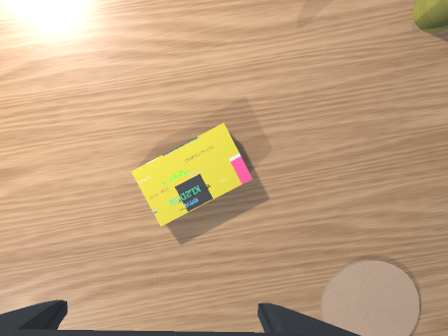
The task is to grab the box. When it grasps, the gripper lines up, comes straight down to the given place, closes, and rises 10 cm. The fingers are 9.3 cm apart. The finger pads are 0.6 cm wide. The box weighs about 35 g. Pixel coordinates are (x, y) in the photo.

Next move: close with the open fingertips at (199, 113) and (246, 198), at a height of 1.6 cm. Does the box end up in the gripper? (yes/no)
yes
